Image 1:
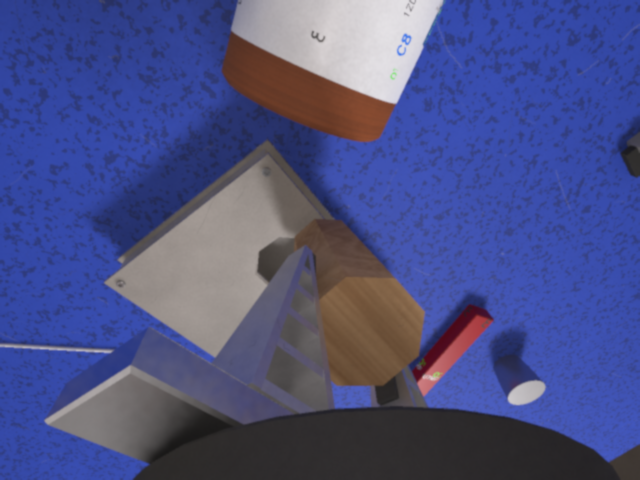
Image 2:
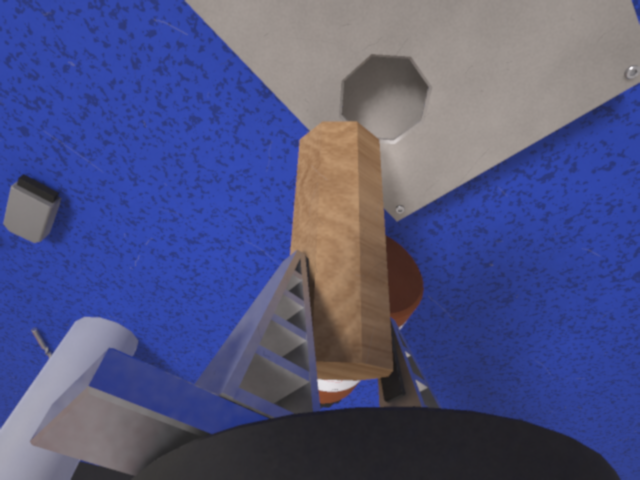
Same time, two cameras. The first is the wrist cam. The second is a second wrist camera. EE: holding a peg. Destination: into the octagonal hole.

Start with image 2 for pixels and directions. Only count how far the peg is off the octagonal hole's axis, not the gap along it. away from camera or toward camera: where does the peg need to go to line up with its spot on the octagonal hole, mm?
toward camera, 15 mm
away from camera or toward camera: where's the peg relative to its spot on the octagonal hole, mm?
away from camera, 15 mm
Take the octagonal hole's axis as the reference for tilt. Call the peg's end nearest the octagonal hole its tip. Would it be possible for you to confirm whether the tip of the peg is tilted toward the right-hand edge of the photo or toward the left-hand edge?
It is tilted toward the left-hand edge.
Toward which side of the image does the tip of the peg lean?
Left
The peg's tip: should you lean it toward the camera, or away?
away
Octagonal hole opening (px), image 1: [288, 264]
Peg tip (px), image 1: [325, 250]
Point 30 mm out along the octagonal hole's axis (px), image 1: [292, 305]
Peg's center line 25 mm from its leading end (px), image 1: [333, 266]
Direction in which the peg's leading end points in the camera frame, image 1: [-0.11, -0.23, 0.97]
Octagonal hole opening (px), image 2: [383, 102]
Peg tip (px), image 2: [339, 151]
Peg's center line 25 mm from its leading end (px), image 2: [338, 204]
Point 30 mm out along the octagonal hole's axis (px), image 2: [387, 140]
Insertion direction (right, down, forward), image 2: [0.09, -0.67, 0.73]
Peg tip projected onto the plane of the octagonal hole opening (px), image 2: [340, 139]
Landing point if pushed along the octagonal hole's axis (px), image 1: [322, 239]
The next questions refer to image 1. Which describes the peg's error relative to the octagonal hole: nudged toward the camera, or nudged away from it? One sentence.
It's nudged toward the camera.
